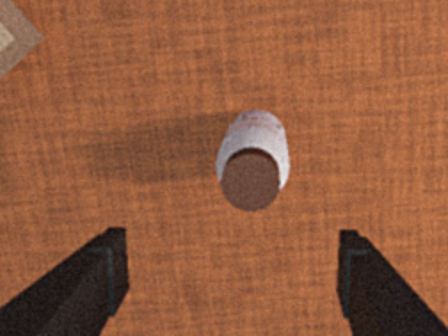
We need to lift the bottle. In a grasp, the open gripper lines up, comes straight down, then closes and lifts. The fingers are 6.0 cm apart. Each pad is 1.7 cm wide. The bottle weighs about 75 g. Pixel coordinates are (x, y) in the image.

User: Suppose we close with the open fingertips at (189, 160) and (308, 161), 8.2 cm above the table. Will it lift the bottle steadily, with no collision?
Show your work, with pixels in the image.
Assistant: Way in: clear.
The fingers overlap it by 2.2 cm from their tips.
Width at the pads: 3.0 cm
Once gripped, the pads press on it about 20° from head-on.
Weight: about 75 g
Center of mass: (254, 155), 0.5 cm horizontally from the middle of where it's gripped
The pads can hold that.
Answer: Yes.
